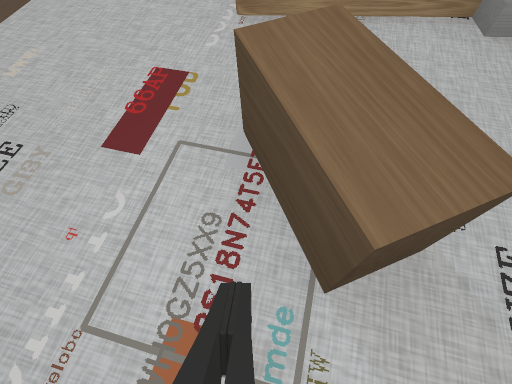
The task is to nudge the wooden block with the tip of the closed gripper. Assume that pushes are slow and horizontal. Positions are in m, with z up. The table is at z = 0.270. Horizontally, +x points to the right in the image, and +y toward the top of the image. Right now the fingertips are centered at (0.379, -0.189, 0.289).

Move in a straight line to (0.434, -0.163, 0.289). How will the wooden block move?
It slides, and turns counterclockwise by about 25° (seen from above).
